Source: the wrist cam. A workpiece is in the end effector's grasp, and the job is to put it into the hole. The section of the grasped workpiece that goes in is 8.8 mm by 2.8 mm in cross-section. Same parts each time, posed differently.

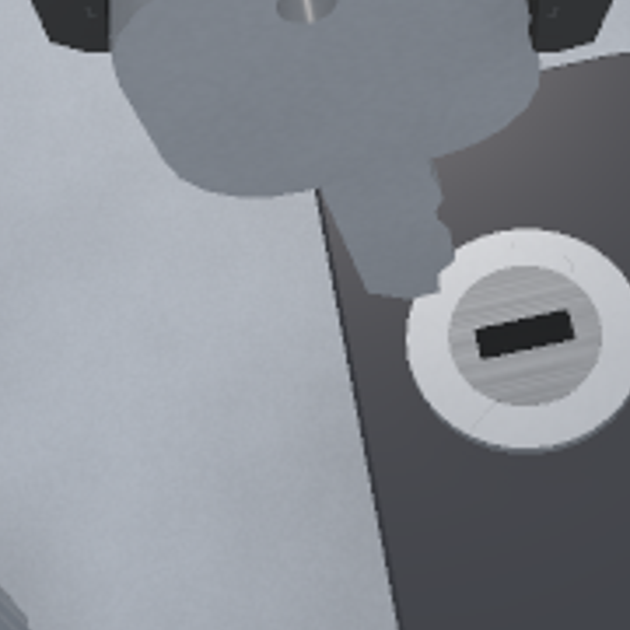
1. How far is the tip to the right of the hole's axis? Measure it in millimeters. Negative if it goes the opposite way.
-8.3
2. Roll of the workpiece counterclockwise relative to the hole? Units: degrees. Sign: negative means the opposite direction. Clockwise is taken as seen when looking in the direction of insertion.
0
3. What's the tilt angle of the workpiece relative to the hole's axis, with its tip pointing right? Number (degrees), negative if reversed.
4
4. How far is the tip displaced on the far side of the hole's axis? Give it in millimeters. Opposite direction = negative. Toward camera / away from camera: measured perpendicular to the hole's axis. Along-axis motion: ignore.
-4.4
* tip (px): (422, 281)
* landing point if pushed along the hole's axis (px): (446, 389)

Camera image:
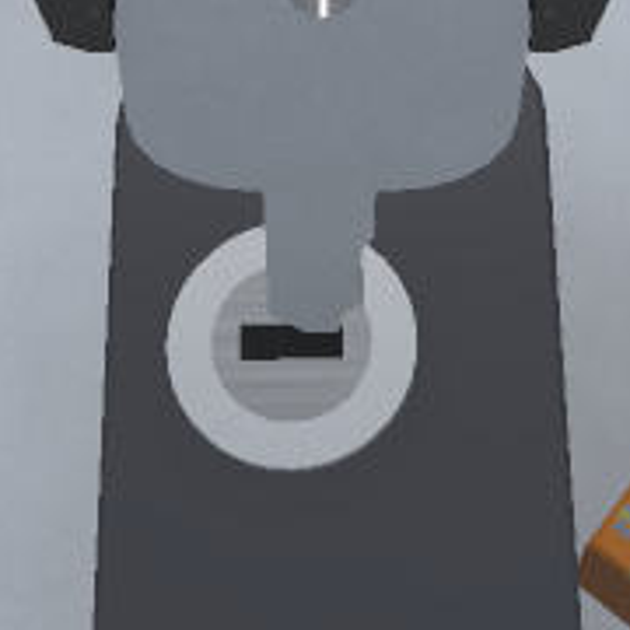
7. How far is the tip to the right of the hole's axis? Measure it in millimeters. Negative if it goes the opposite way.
3.1
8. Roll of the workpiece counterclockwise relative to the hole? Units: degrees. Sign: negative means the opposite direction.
0
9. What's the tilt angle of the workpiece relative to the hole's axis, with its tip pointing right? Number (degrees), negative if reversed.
-7
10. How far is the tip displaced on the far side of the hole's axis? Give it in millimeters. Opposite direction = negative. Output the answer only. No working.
-2.5
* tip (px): (322, 318)
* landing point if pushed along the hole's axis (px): (331, 357)

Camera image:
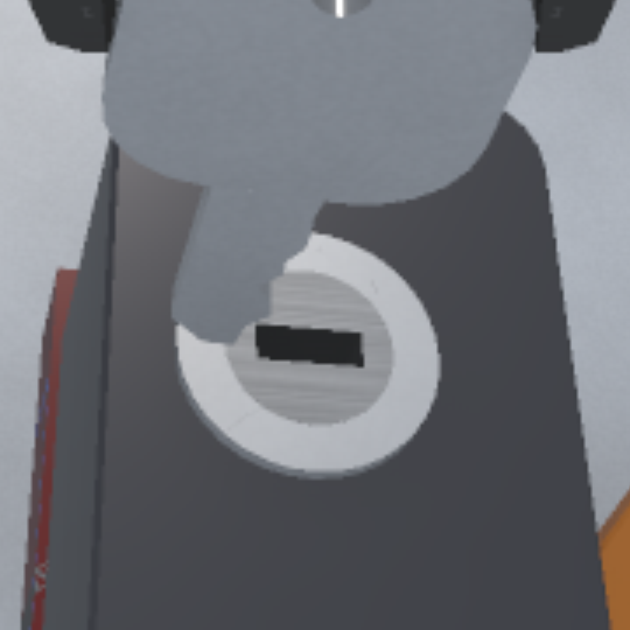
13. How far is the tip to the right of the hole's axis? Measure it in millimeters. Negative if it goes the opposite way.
-7.7
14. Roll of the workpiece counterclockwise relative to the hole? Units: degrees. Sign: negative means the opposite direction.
-2
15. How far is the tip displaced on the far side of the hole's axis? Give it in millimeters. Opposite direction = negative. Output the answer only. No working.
-3.4
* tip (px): (218, 328)
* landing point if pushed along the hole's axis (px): (213, 342)

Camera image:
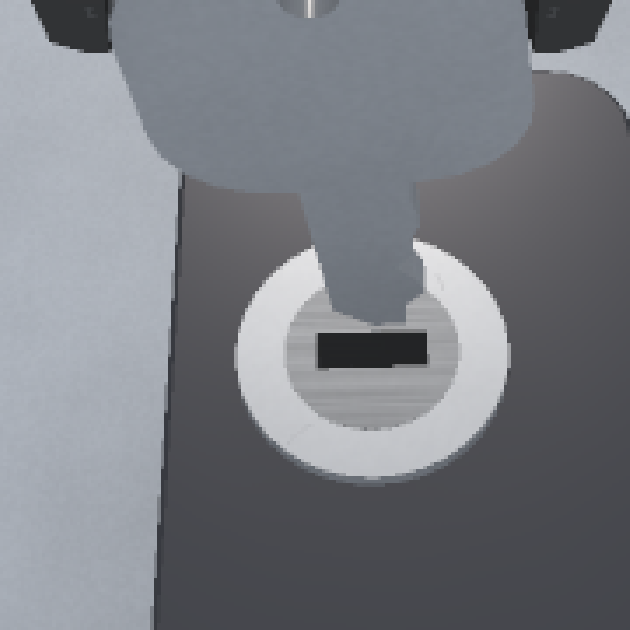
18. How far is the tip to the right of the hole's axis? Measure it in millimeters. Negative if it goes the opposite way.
1.7
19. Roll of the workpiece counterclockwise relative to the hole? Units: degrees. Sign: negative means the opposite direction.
0
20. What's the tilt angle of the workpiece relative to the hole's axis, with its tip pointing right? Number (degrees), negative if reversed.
5
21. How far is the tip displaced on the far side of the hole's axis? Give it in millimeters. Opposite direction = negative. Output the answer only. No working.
2.6
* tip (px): (389, 309)
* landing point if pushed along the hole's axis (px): (390, 320)

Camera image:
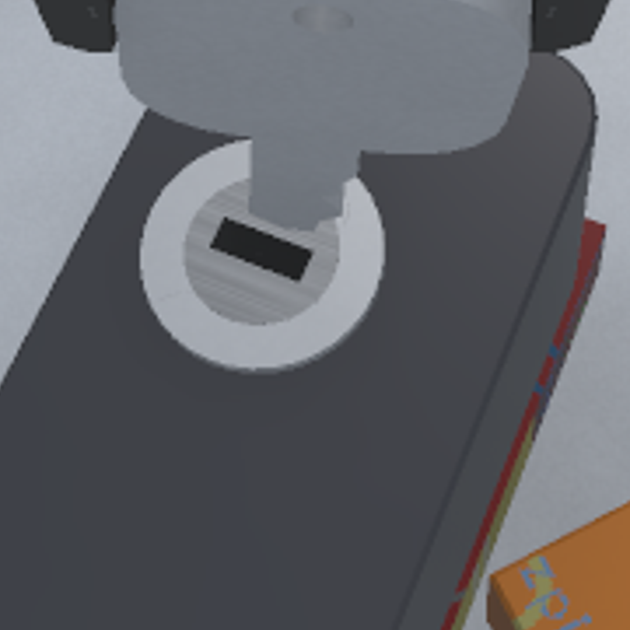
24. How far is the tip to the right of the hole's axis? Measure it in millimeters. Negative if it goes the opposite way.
4.2
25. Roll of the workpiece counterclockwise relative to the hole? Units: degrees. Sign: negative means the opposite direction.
18
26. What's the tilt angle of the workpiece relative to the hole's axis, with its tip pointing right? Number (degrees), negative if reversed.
-6
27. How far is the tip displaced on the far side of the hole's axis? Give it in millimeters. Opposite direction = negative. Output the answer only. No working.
-2.7
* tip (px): (300, 215)
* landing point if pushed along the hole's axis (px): (311, 263)

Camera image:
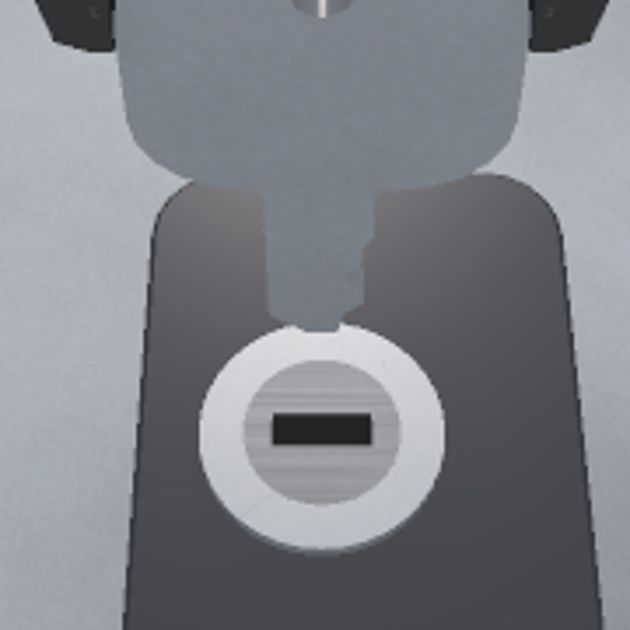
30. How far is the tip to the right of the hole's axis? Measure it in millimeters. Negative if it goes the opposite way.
0.0
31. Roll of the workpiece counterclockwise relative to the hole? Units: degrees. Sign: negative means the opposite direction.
0
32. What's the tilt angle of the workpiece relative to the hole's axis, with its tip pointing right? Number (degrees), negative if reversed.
0
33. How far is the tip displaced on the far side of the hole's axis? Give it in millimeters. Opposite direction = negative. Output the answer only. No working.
0.0
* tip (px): (321, 318)
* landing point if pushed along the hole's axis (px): (321, 430)
